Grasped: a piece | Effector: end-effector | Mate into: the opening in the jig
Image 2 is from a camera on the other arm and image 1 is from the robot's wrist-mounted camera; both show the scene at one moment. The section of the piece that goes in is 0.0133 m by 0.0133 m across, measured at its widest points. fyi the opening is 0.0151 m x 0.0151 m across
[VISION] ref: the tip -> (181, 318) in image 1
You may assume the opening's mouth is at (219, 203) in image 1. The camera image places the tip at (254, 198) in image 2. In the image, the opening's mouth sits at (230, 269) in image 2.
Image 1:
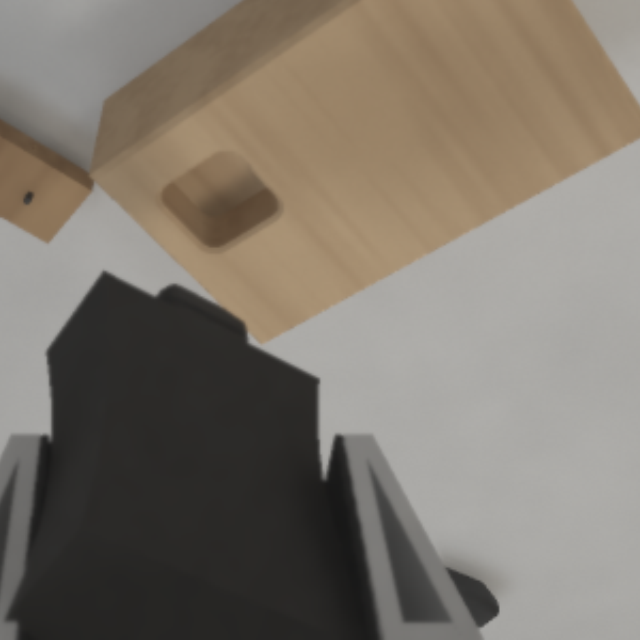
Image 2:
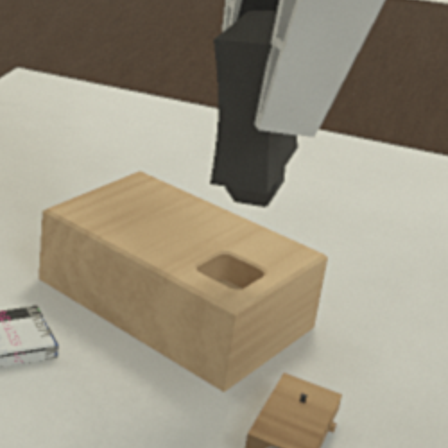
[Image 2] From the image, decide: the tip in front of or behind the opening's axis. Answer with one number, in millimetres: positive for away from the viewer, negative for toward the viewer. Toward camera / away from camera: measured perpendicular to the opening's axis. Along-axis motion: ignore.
-5
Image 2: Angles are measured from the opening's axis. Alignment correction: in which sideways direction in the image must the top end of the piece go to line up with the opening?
Right
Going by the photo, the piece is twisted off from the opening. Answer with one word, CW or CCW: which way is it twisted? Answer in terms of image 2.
CCW
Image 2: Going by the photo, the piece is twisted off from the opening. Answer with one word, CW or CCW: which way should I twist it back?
CW
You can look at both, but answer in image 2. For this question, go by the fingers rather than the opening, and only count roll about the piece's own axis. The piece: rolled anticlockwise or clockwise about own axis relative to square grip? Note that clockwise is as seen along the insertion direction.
Clockwise
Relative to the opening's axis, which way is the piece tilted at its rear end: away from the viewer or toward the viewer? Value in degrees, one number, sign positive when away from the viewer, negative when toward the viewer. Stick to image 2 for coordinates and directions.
1
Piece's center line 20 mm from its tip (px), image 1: (186, 425)
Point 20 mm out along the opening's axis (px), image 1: (221, 286)
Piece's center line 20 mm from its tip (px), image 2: (257, 127)
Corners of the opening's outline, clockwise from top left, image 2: (192, 267), (224, 249), (269, 271), (237, 290)
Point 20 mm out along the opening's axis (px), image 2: (240, 205)
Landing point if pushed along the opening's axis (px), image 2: (241, 279)
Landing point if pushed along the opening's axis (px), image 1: (185, 210)
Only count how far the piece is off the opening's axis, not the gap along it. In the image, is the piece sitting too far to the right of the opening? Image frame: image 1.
No
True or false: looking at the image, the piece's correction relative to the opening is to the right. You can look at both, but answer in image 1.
True
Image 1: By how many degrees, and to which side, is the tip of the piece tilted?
3° to the left
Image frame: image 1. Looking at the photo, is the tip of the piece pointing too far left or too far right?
It's pointing too far left.
